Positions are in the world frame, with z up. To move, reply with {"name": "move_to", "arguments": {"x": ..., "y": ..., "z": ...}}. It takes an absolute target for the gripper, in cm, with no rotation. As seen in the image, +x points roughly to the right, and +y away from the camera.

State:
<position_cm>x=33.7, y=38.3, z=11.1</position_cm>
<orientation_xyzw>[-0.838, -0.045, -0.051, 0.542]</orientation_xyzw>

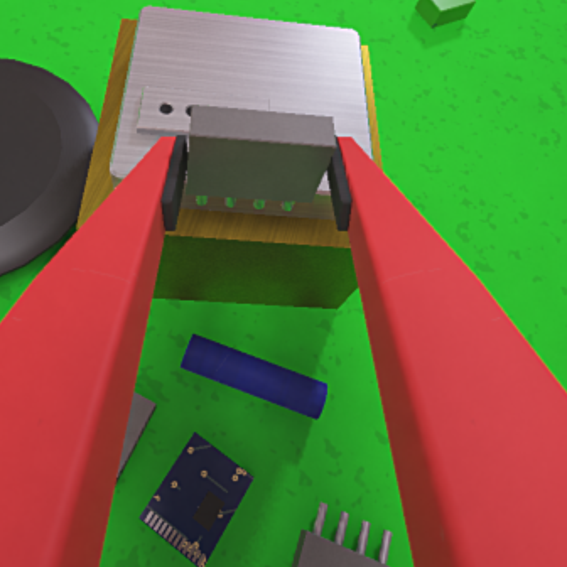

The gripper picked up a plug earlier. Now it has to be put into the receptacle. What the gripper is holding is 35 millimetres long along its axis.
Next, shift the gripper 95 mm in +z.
{"name": "move_to", "arguments": {"x": 33.7, "y": 38.3, "z": 20.6}}
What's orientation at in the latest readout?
[-0.838, -0.045, -0.051, 0.542]
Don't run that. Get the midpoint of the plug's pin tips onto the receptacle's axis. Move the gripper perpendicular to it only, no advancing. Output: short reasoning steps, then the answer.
Now at x=33.7, y=38.3, z=11.1
Move by x=-1.3, y=3.1, z=0.0
x: 33.7 - 1.3 = 32.4
y: 38.3 + 3.1 = 41.4
z: 11.1 + 0.0 = 11.1
Answer: {"name": "move_to", "arguments": {"x": 32.4, "y": 41.4, "z": 11.1}}
